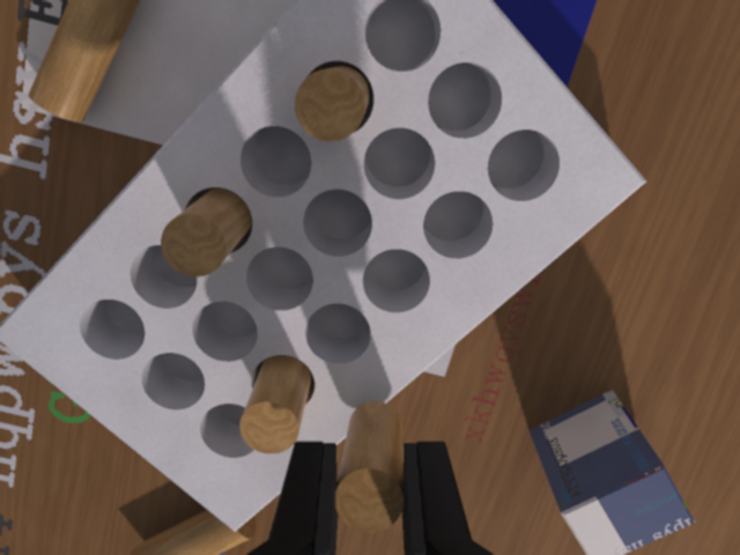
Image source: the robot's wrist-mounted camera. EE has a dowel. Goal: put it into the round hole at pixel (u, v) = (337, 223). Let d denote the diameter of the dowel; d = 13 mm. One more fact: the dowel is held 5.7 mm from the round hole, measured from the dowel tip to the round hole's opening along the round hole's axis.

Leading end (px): [375, 426]
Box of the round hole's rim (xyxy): [303, 189, 372, 256]
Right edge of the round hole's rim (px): [372, 226]
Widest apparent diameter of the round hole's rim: 69 px
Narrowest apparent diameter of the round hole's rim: 67 px
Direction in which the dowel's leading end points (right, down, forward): [0.04, -0.16, 0.99]
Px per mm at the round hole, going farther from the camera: 4.3
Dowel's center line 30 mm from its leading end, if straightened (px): [373, 506]
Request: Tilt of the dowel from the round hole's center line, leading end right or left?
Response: Right
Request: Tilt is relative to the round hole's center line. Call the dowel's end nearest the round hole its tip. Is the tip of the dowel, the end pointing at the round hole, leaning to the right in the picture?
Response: Yes
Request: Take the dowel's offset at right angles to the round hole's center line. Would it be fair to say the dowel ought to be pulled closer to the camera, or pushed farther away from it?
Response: pulled
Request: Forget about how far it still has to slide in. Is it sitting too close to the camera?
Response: No
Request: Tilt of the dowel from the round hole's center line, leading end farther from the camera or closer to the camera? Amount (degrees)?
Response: Farther, 9°
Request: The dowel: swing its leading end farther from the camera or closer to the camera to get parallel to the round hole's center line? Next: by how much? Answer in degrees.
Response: Closer, 9°
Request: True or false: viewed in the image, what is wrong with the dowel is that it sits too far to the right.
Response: True
